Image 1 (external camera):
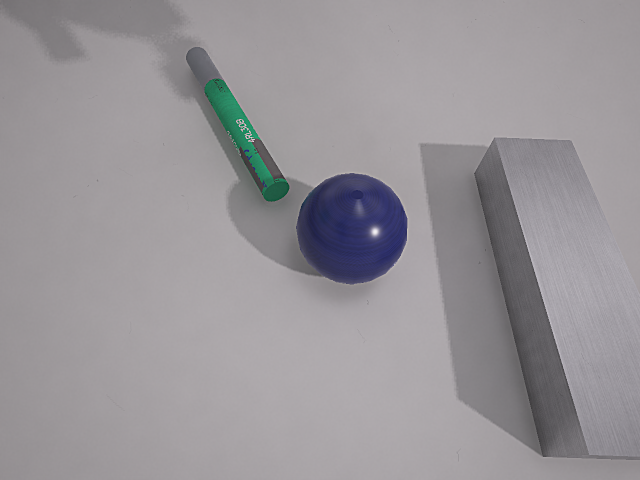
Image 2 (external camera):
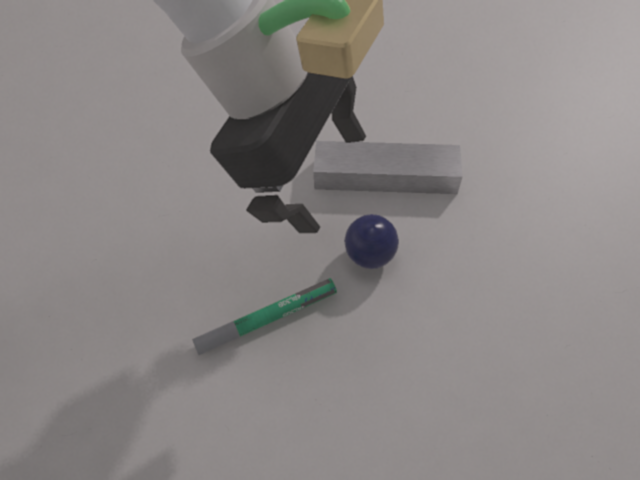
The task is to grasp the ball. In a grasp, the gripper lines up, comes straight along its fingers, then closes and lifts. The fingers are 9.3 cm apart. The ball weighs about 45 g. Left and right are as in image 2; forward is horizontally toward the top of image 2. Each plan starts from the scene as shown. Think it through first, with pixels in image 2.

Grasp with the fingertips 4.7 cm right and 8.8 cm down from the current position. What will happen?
Open fingertips: [367, 278] and [400, 201]
Their height above the table: 3.6 cm
Way in: clear.
The fingers overlap it by 2.3 cm from their tips.
Width at the pads: 4.9 cm
Once gripped, the pads press on it about 15° from head-on.
Weight: about 45 g
Center of mass: [371, 241]
The pads can hold that.
Answer: It's held firmly, and lifts cleanly.

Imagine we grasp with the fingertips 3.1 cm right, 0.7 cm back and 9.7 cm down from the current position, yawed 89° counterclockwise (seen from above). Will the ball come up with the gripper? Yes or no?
Open fingertips: [322, 234] and [413, 266]
Their height above the table: 2.8 cm
Way in: clear.
The fingers overlap it by 1.9 cm from their tips.
Width at the pads: 4.9 cm
Once gripped, the pads press on it about 15° from head-on.
Weight: about 45 g
Center of mass: [371, 241]
The pads can hold that.
Answer: Yes

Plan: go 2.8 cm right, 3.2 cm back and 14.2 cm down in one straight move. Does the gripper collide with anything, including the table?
Path of the gripper's tip: [333, 182] to [363, 295]
Height above the table: 12.5 cm to -1.8 cm
After 8.6 cm, a finger hits the ball at [368, 214].
Answer: Yes

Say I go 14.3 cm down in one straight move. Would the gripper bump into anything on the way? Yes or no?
Path of the gripper's tip: [333, 182] to [334, 268]
Height above the table: 12.5 cm to -1.9 cm
After 10.5 cm, a finger hits the marker at [304, 292].
Answer: Yes

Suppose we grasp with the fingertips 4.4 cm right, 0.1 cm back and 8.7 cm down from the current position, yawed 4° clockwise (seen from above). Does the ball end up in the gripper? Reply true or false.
Open fingertips: [360, 277] and [400, 202]
Their height above the table: 3.8 cm
Way in: clear.
The fingers overlap it by 2.1 cm from their tips.
Width at the pads: 4.9 cm
Once gripped, the pads press on it about 10° from head-on.
Weight: about 45 g
Center of mass: [371, 241]
The pads can hold that.
Answer: true
